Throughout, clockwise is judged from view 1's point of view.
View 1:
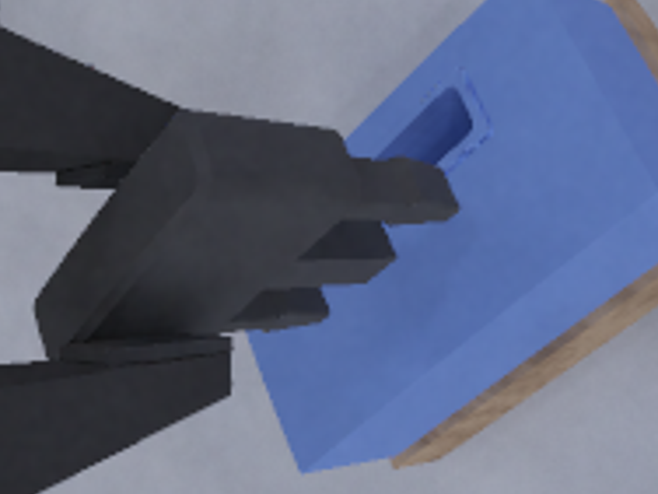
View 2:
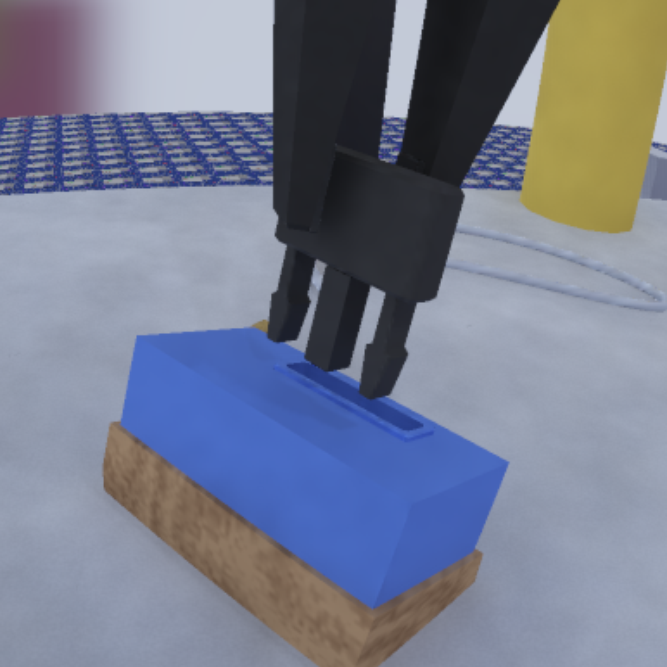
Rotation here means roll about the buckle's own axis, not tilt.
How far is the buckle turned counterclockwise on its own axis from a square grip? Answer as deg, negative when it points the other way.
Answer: 29
